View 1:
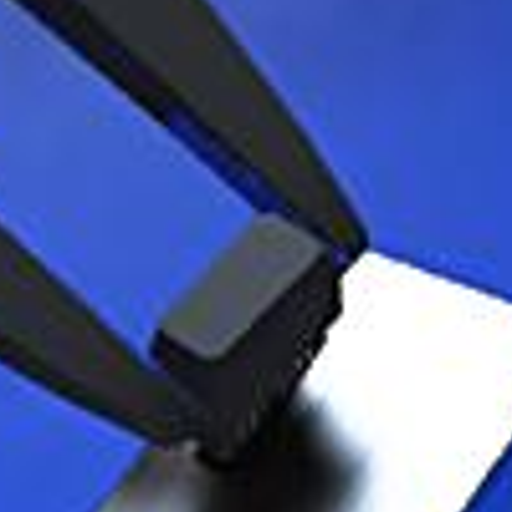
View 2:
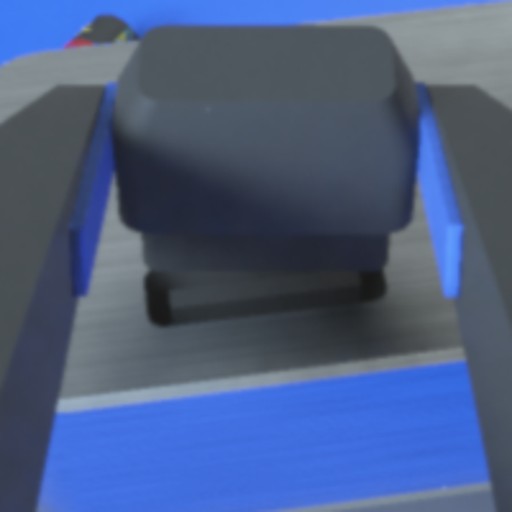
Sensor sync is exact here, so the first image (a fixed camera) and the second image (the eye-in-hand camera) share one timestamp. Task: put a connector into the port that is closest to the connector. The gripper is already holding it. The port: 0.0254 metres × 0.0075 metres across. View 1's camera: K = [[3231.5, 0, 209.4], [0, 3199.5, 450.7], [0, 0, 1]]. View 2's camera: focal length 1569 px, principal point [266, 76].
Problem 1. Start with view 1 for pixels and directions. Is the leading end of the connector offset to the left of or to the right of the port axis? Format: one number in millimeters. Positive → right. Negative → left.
+0.7

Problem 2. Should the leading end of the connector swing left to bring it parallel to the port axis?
No

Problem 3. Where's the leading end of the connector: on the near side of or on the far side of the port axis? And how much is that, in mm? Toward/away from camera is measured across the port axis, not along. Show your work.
View 1: leading end at [258, 385], port at [258, 402]
View 2: leading end at [265, 245], port at [265, 283]
Let g be the gap along the axis, d the offset away from view 1's camera, and s the offset to the right in view 1
s ≈ 0.7 mm
In view 1 it looks 2.3 mm out along the axis: 0.63 g + 0.78 d = 2.3
In view 2 it looks 3.9 mm out along the axis: 0.53 g - 0.7 d + 0.49 s = 3.9
Solving: g = 5.1 mm, d = -1.2 mm
Answer: 1.2 mm to the near side

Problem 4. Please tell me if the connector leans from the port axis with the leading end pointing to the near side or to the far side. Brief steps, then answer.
Leading end at [258, 385]
20 mm back along its center line: [244, 307]
If it were straight, that would be at [229, 297]
The difference has a component of 13.2 px to the near side
At about 5.59 px/mm, that's 13.2 / 5.59 = 2.4 mm
Its rear end leans asin(2.4 / 20) = 7° that way, so its leading end points to the far side
Answer: Far side

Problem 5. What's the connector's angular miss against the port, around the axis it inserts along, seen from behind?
8 degrees clockwise

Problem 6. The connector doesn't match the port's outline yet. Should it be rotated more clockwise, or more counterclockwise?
It should be rotated more counterclockwise.

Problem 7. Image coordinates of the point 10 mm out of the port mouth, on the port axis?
[244, 360]

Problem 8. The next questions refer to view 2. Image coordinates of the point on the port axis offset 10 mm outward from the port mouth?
[264, 230]

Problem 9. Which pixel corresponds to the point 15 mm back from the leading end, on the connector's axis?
[266, 143]

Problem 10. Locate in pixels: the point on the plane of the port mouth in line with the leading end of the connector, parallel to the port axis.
[265, 272]

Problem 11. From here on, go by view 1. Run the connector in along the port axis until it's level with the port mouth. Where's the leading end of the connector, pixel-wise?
[265, 407]

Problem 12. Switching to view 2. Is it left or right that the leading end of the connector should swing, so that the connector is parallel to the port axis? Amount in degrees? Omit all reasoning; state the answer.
0°
